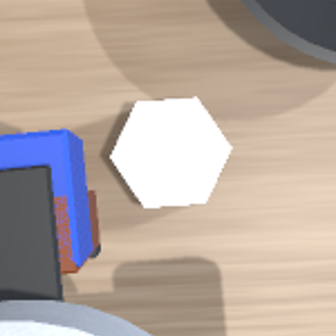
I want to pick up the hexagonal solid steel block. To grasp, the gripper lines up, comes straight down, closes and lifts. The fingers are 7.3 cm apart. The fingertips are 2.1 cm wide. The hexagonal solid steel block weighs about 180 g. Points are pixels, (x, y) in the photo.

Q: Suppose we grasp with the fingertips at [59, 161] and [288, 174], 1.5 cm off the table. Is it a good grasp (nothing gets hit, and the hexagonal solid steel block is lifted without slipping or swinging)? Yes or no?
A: Yes
